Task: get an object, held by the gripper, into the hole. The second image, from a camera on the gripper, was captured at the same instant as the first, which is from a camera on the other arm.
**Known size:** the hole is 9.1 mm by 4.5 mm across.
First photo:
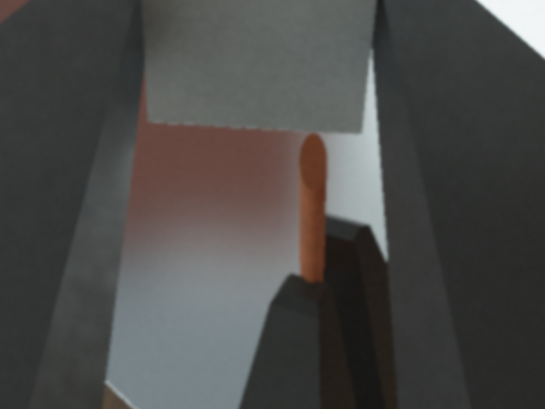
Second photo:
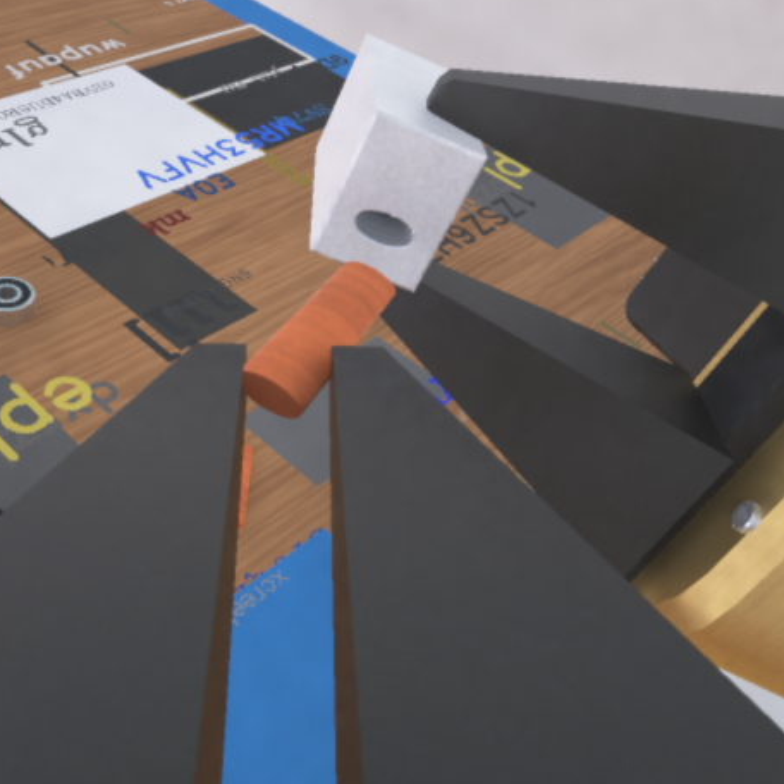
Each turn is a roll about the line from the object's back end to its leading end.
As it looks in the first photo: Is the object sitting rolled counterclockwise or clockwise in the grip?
Counterclockwise

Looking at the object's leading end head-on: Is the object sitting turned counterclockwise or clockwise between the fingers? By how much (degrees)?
Counterclockwise, 24°

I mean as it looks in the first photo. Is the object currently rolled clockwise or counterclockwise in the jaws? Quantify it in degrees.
Counterclockwise, 24°
